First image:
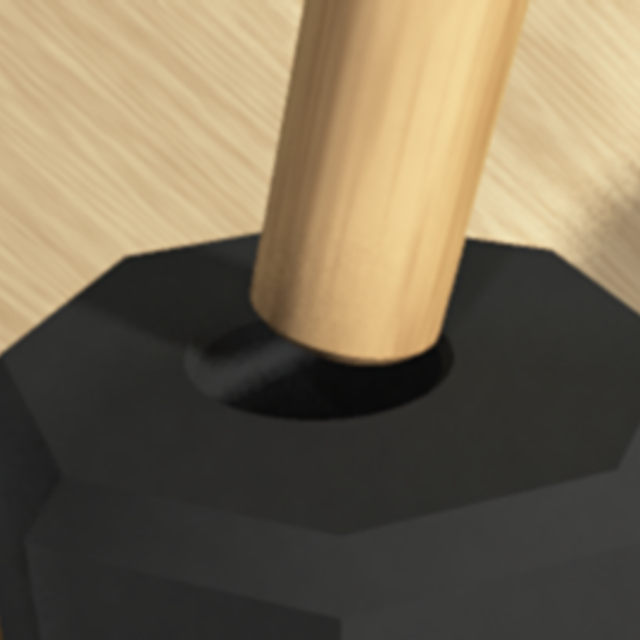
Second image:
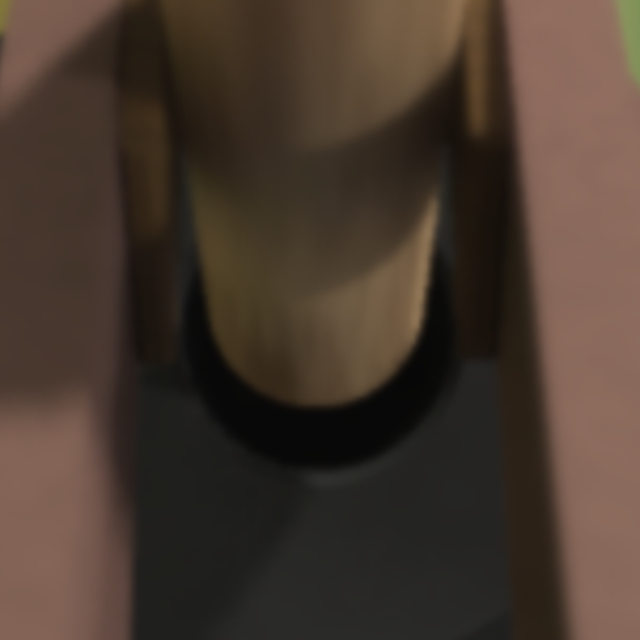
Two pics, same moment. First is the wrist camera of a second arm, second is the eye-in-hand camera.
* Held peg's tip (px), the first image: x=342, y=322
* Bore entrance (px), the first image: x=319, y=354
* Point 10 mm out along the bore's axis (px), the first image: x=315, y=130
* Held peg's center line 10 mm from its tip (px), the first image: x=393, y=97
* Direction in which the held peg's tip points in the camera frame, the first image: [-0.19, 0.76, 0.62]
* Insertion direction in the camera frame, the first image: [0.02, 0.79, 0.61]
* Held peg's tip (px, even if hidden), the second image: x=315, y=304
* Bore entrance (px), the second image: x=316, y=332
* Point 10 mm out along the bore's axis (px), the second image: x=316, y=323
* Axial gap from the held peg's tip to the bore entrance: 1.6 mm
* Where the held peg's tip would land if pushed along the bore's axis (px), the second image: x=315, y=305
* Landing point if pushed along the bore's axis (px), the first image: x=342, y=355
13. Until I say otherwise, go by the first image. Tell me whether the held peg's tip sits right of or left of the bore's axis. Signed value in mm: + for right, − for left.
1.1
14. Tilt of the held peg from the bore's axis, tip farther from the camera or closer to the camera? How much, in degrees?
Farther, 1°
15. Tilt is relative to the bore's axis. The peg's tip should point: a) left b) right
b
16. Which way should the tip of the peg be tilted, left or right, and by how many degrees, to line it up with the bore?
Right, 12 degrees
